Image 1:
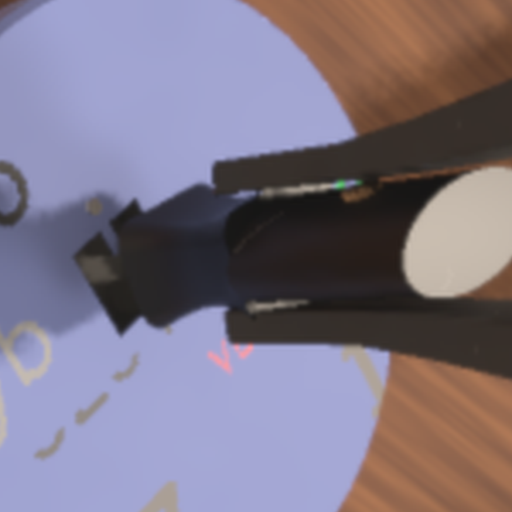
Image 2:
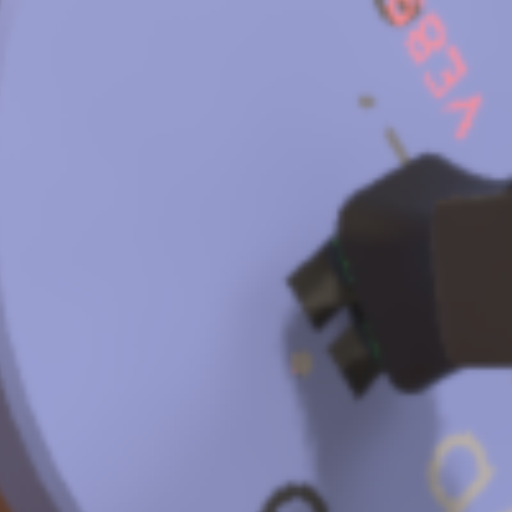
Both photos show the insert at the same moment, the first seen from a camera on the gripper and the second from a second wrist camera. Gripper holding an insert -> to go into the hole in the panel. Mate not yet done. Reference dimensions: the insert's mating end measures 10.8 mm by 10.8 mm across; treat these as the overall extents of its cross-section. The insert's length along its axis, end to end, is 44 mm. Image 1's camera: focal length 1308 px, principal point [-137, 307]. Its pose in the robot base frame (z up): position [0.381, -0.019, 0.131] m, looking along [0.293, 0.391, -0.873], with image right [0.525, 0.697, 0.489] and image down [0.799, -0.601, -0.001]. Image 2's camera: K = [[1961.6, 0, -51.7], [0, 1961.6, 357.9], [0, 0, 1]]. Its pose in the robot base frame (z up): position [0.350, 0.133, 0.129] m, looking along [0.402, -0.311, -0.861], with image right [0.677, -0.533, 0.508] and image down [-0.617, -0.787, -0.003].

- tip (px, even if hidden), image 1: [150, 257]
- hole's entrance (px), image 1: [128, 267]
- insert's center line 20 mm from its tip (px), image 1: [275, 247]
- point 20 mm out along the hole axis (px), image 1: [250, 262]
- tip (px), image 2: [375, 275]
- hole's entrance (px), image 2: [366, 295]
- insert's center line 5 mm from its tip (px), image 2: [419, 273]
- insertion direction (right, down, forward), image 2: [-0.51, 0.00, 0.86]
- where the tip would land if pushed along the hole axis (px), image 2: [355, 276]
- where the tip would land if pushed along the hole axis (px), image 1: [137, 258]
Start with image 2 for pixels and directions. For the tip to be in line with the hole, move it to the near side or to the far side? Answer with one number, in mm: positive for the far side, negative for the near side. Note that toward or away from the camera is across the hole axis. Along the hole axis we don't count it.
+1.1
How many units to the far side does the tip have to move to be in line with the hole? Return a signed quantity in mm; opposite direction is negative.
+1.1
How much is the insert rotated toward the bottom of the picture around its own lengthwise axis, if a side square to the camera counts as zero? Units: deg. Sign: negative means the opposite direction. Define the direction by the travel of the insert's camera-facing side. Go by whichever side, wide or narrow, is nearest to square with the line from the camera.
+23
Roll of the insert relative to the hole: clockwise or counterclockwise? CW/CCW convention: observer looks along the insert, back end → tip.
clockwise
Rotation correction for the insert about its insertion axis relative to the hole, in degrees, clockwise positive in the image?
-12
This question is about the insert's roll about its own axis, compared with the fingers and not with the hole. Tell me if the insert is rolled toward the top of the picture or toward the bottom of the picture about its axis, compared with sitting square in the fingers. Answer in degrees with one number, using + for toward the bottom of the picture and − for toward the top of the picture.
+19
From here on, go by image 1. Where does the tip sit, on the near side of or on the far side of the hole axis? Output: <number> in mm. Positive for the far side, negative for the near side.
+1.6
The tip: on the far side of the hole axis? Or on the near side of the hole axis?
far side
